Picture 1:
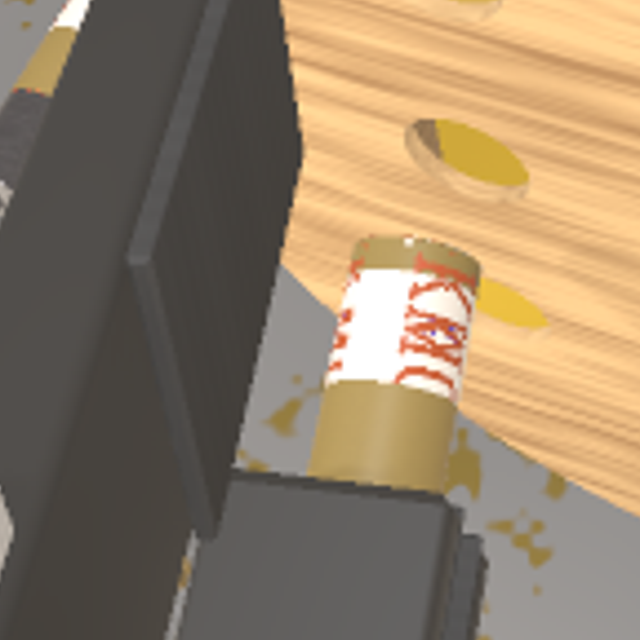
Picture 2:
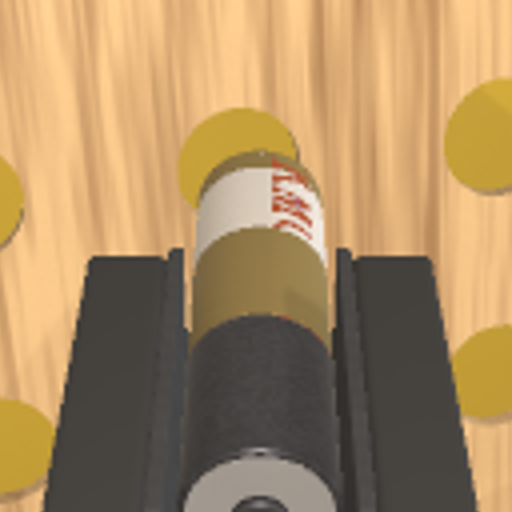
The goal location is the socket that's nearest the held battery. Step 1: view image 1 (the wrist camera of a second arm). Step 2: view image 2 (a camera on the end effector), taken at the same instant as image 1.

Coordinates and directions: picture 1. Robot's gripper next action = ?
Swing the held battery's back end 16 degrees to the left and 7 degrees nearer to the camera, pivoting on its tip. Then push it straight in.
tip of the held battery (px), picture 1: (418, 255)
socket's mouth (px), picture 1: (466, 161)
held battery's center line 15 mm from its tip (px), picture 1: (393, 388)
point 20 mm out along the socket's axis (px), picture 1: (391, 306)
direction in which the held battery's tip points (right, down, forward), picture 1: [0.12, -0.89, 0.44]
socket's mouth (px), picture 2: (239, 169)
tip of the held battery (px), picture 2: (259, 202)
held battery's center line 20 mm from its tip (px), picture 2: (259, 305)
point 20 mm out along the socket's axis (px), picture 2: (273, 222)
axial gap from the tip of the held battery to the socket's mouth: 13.2 mm
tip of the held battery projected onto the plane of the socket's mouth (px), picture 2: (238, 169)
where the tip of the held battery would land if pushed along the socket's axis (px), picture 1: (466, 162)
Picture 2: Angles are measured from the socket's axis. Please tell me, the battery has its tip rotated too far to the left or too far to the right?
Too far to the right.
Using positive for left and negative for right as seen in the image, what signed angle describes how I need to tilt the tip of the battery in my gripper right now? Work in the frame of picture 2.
11°
